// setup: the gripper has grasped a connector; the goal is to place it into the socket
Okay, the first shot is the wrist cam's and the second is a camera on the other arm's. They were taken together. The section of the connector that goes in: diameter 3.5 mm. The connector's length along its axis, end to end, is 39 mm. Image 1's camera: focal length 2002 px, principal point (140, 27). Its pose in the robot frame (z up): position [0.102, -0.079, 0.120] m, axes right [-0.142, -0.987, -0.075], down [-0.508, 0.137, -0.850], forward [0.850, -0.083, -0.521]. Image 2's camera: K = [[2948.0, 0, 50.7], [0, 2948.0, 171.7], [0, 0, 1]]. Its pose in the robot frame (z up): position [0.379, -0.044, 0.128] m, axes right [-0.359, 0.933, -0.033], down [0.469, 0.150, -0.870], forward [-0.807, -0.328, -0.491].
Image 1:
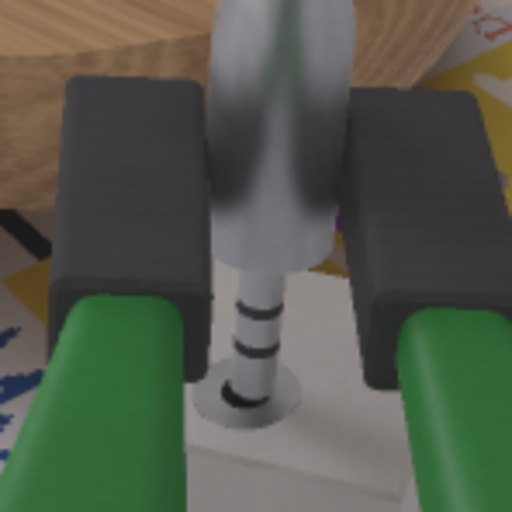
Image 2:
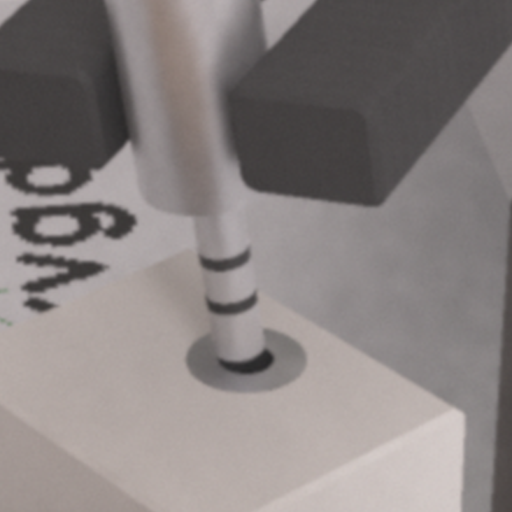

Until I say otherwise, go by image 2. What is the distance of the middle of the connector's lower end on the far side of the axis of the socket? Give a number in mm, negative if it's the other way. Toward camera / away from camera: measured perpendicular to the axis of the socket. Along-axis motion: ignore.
0
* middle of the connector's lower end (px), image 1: (252, 389)
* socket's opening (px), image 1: (245, 391)
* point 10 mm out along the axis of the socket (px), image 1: (239, 288)
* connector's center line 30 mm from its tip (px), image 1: (282, 41)
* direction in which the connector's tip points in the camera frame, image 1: [-0.04, 0.88, 0.47]
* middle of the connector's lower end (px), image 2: (240, 352)
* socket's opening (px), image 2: (246, 359)
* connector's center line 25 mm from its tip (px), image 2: (188, 31)
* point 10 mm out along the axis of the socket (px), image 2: (246, 234)
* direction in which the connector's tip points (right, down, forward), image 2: [0.17, 0.86, 0.48]
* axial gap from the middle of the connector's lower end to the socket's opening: 0 mm
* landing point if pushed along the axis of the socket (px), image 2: (240, 356)
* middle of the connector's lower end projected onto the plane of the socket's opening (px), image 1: (252, 392)
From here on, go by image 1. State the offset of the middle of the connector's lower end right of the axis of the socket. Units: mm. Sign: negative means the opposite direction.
+1
